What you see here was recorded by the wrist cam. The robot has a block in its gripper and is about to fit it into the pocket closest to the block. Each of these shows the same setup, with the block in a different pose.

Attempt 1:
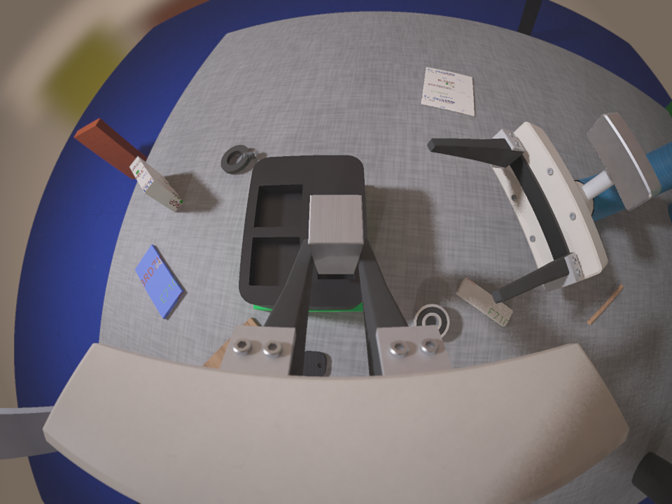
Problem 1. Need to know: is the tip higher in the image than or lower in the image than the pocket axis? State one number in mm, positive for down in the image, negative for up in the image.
0.0
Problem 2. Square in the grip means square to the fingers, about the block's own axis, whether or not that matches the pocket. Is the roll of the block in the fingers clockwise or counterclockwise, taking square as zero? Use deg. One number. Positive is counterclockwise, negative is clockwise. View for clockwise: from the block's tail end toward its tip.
0
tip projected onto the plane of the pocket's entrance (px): (335, 261)
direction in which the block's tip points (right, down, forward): [0.00, 0.27, 0.96]

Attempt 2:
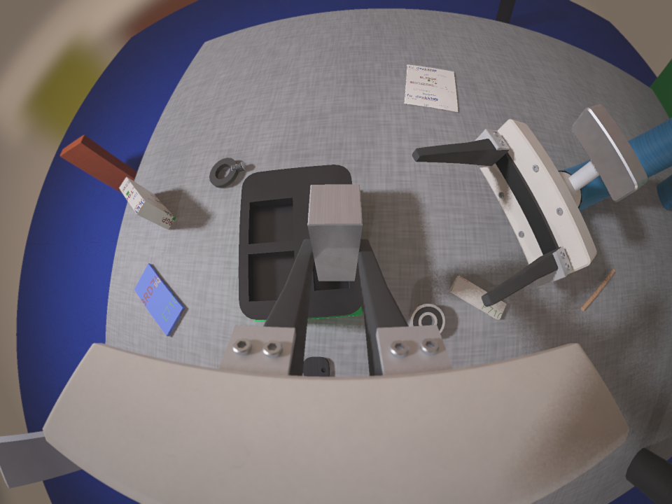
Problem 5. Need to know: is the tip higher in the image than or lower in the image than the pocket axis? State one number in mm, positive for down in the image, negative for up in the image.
-0.8
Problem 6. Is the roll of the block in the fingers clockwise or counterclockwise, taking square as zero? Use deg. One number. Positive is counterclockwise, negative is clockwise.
0
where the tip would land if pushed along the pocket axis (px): (336, 270)
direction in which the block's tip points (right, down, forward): [0.01, 0.46, 0.89]
